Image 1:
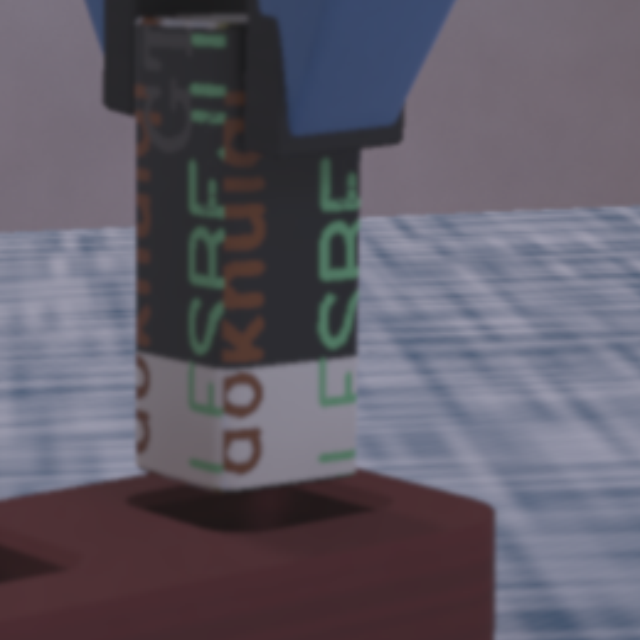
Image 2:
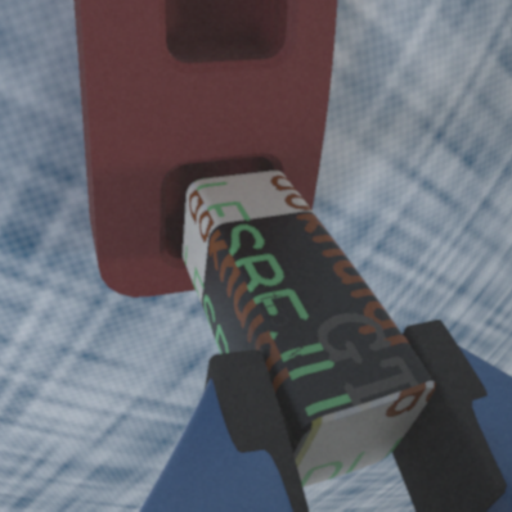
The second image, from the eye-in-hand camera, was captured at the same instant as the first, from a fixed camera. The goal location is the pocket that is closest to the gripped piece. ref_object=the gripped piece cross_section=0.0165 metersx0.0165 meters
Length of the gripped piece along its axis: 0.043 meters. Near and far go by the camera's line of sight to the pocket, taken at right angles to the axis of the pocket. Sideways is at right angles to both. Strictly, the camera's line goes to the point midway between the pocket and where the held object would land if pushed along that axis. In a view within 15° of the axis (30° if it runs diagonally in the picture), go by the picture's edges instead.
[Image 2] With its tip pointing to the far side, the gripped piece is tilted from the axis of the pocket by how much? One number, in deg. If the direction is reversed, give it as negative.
-2
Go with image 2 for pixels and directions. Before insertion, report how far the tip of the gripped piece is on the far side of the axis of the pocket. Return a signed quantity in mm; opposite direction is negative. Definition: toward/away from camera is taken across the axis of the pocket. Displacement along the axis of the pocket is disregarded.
0
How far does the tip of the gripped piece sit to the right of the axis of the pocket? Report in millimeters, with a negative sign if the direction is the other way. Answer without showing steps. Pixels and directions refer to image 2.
1
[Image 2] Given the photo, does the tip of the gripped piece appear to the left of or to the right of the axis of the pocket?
Right
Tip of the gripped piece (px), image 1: (244, 471)
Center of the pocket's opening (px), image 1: (258, 500)
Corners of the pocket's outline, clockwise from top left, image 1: (123, 499), (278, 470), (396, 502), (235, 533)
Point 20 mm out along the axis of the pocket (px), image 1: (254, 294)
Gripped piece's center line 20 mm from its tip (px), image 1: (246, 263)
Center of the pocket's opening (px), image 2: (222, 213)
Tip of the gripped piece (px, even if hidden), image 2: (233, 217)
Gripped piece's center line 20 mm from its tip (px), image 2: (281, 303)
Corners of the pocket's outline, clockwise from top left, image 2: (168, 169), (279, 157), (266, 251), (165, 265)
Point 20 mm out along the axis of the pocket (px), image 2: (266, 291)
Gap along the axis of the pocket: 3 mm
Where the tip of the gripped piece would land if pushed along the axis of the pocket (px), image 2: (227, 208)
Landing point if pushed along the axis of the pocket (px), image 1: (245, 500)
